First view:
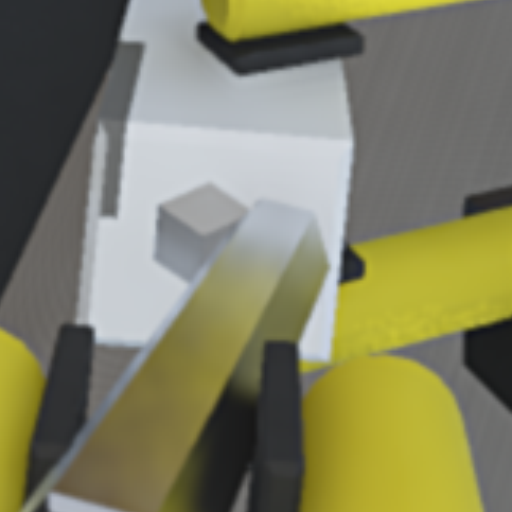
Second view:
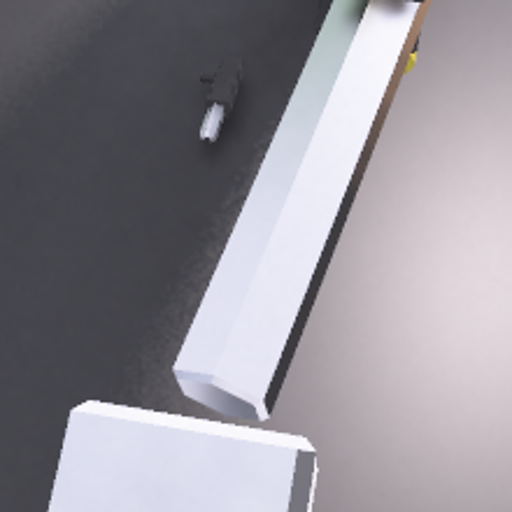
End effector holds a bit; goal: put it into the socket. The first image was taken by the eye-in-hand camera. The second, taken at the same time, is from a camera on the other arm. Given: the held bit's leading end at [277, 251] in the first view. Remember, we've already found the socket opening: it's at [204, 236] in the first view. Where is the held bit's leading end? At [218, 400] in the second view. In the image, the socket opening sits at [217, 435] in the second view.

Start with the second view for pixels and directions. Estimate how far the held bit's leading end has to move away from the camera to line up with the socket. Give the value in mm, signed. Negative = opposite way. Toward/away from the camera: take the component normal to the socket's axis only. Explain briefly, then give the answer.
The second view: tip at [218, 400], socket at [217, 435]
The first view: tip at [277, 251], socket at [204, 236]
Let g be the gap along the axis, d the offset away from the second view's camera, and s the offset to the right in the second view
s ≈ -0.5 mm
In the second view it looks 2.8 mm out along the axis: 1.0 g - 0.09 d = 2.8
In the first view it looks 6.4 mm across the axis (right is positive): -1.0 d - 0.08 s = 6.4
Solving: g = 2.2 mm, d = -6.4 mm
Answer: 6.4
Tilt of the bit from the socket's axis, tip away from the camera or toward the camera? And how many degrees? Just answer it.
toward, 8°
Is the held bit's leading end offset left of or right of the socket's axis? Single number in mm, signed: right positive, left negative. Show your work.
Tip at [218, 400], socket at [217, 435]
Gap along the axis ≈ 2.3 mm
Pushed straight in, it lands at [213, 427]
Its miss has a component of 5.4 px left
Scale that way ≈ 11.54 px/mm
Offset = 5.4 / 11.54 = 0.5 mm
Answer: -0.5
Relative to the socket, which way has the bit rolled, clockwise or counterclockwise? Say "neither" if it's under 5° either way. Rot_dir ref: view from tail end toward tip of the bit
counterclockwise
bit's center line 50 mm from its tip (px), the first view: [166, 448]
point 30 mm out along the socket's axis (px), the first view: [188, 420]
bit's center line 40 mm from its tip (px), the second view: [370, 31]
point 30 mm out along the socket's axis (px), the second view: [275, 123]
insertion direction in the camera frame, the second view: [-0.17, 0.92, -0.35]
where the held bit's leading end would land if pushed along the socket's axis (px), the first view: [277, 240]
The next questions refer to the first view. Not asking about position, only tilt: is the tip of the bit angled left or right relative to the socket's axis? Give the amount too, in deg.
right, 8°
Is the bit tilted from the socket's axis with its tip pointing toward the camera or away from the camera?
away
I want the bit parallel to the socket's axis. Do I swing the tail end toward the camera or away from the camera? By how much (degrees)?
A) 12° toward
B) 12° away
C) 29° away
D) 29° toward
B
